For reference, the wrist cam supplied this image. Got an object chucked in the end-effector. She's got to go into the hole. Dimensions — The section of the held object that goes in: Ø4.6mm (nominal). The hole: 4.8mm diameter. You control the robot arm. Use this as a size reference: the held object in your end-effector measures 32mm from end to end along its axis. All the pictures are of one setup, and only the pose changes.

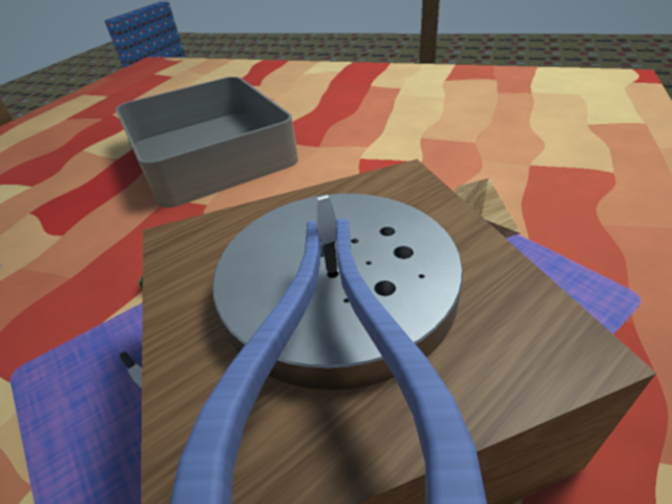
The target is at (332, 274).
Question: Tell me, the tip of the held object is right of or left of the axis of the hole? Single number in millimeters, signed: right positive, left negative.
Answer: -0.1
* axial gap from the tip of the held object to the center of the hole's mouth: 2.9 mm

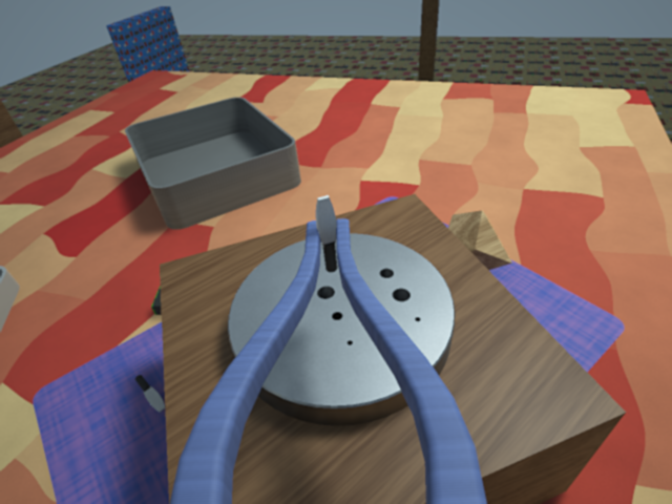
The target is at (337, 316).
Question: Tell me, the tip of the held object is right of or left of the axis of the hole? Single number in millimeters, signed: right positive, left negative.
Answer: 0.0
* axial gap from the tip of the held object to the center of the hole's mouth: 27.7 mm

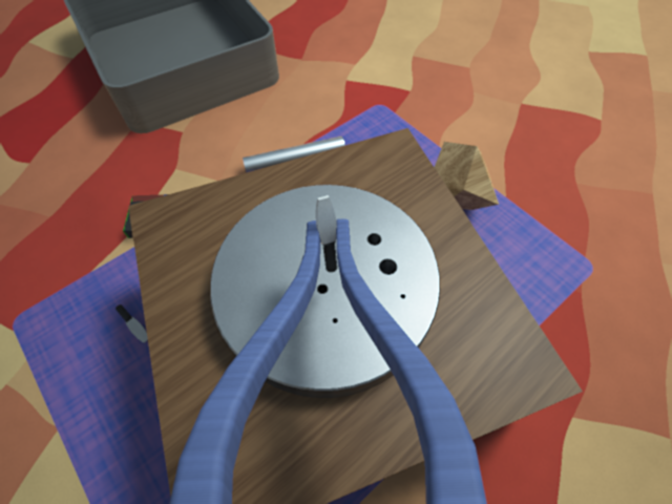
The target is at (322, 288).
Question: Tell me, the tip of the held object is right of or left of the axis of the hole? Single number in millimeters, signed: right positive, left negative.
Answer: 4.1
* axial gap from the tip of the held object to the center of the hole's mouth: 18.2 mm

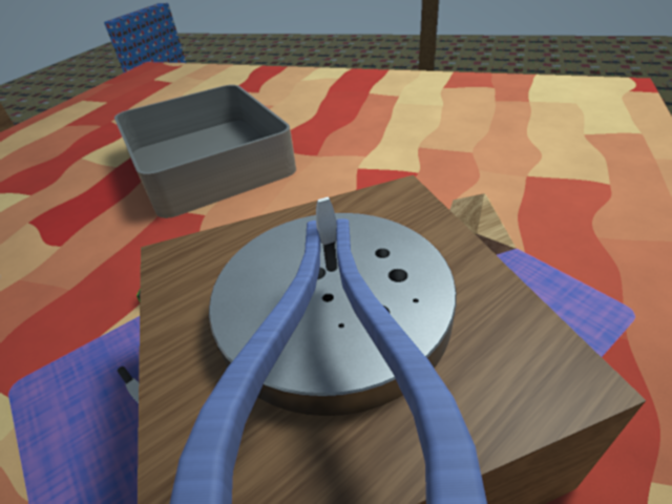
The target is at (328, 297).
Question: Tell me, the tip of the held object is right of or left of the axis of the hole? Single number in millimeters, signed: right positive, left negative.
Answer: 2.9
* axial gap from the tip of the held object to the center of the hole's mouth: 10.6 mm

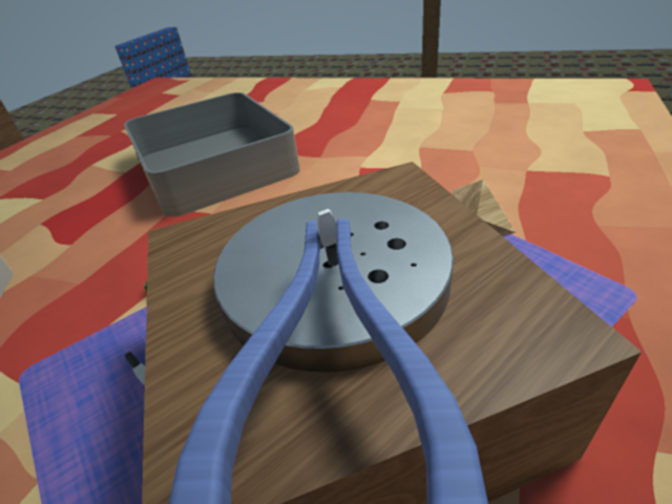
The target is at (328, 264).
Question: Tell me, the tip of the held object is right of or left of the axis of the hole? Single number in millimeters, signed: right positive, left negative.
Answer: 2.3
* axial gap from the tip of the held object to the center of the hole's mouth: 3.2 mm

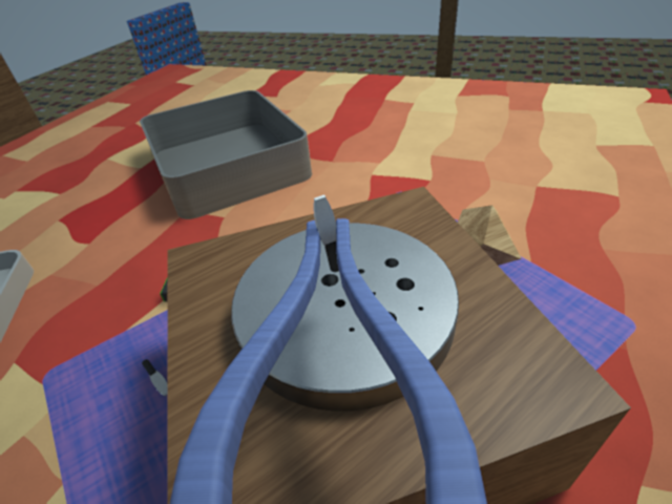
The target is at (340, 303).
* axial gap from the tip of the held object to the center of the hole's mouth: 23.7 mm
